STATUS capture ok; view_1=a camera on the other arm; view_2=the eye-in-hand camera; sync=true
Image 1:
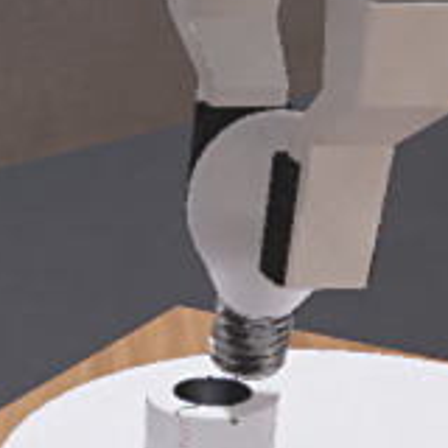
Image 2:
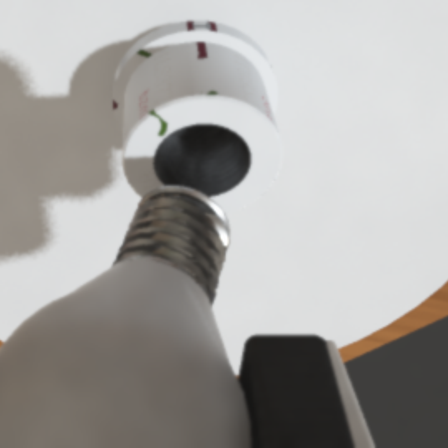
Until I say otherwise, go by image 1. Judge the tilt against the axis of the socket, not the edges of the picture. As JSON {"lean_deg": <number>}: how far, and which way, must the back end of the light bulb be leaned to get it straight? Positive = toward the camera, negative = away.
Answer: {"lean_deg": -16.8}
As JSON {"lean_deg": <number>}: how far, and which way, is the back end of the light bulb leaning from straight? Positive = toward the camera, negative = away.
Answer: {"lean_deg": 16.8}
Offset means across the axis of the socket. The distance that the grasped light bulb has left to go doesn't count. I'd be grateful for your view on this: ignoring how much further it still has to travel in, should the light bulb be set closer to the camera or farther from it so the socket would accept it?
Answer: farther
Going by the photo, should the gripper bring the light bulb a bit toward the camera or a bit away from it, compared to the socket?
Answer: A bit away from the camera, 0.9 mm.
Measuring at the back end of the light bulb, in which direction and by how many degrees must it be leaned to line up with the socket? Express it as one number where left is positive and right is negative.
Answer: +4.9°
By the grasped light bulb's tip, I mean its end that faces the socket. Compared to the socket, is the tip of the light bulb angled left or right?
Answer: Left.
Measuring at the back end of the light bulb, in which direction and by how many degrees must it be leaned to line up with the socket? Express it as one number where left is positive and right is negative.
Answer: +4.9°
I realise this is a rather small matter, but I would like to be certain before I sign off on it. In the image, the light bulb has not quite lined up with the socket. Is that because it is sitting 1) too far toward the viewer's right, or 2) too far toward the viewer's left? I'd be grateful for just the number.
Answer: 1
